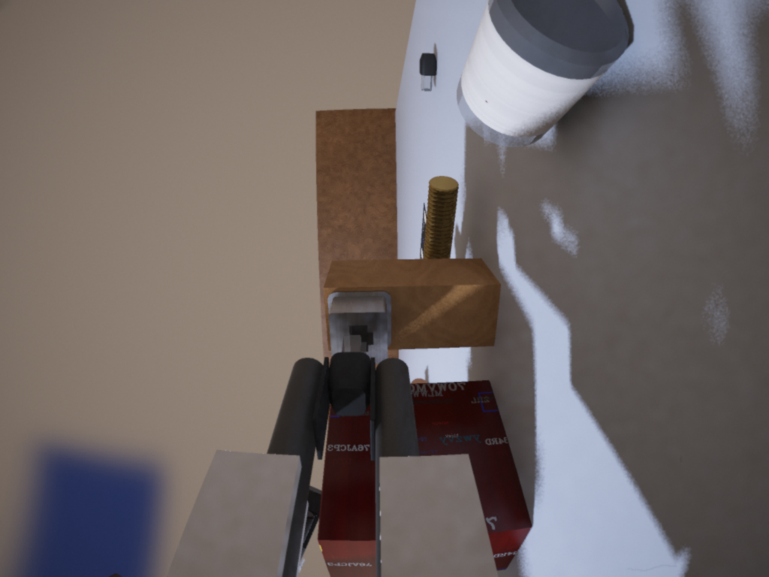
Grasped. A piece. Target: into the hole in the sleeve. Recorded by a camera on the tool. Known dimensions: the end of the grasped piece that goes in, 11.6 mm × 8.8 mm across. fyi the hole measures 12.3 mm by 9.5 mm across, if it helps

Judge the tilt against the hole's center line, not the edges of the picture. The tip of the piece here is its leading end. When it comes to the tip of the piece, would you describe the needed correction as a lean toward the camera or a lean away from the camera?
Away
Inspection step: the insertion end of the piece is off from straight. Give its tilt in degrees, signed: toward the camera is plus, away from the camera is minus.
2.2°
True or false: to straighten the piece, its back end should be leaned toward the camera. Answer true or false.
true
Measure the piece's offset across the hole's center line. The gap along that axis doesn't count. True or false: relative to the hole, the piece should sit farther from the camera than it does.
False
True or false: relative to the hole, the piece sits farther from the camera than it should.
True
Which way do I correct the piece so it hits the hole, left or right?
right
